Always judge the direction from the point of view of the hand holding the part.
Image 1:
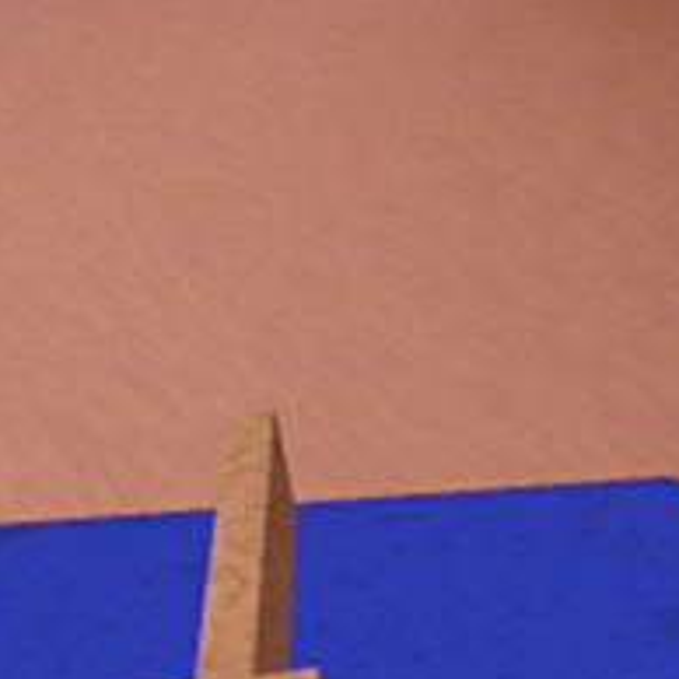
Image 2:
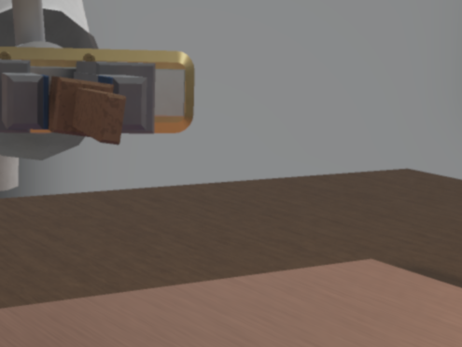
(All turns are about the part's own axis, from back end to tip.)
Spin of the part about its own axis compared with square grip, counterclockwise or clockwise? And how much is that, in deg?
Counterclockwise, 7 degrees
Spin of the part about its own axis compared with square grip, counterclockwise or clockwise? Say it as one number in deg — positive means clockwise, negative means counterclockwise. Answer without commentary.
-7
